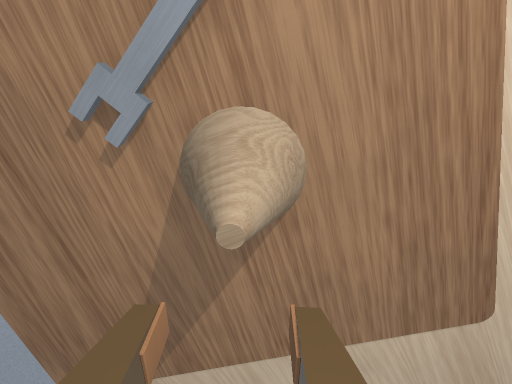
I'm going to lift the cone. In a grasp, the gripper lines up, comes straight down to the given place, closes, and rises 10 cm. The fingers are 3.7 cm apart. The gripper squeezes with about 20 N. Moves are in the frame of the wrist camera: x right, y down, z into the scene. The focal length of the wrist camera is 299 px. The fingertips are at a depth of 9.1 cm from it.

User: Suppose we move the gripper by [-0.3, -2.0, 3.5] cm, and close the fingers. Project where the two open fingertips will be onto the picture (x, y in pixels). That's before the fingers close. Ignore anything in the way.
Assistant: [183, 234] and [271, 235]

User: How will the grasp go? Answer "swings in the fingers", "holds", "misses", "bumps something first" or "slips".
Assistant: holds
